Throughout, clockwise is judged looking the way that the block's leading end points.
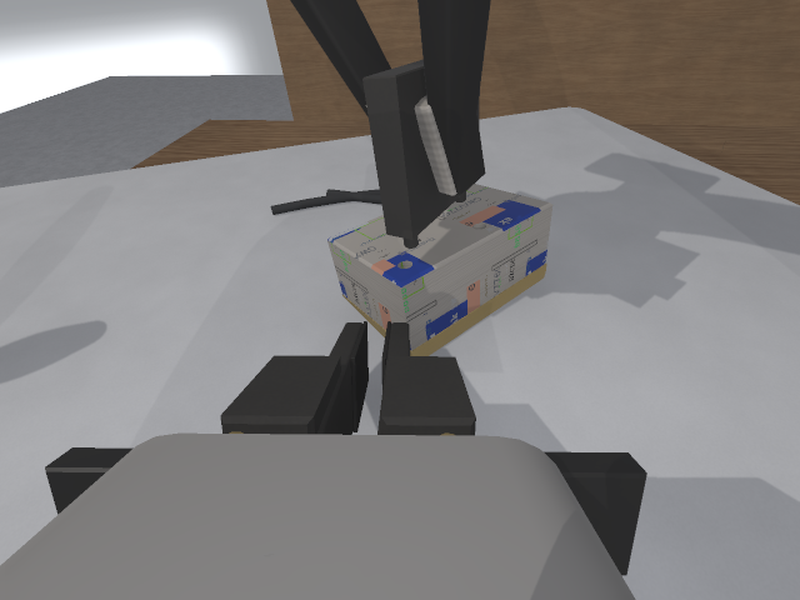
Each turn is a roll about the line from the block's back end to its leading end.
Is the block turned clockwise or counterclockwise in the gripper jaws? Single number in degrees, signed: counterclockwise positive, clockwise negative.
+20
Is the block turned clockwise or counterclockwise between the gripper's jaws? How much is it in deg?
20° counterclockwise
